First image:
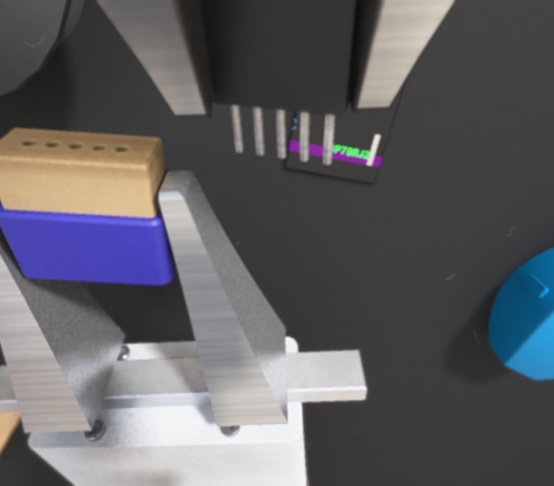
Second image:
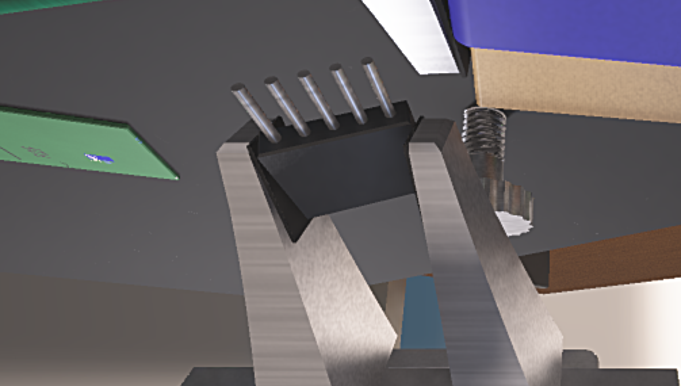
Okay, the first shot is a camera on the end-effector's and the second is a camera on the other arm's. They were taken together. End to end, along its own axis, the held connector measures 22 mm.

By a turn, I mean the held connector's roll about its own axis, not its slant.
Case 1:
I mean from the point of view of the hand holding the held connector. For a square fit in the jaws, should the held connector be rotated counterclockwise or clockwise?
counterclockwise
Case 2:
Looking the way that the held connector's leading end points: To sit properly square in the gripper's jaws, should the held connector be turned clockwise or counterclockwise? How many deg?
counterclockwise, 18 degrees
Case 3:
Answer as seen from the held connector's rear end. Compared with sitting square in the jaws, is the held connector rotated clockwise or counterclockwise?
clockwise
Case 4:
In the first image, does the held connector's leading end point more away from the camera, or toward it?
away
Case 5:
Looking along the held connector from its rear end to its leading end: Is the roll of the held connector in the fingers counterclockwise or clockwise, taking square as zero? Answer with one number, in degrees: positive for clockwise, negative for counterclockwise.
18
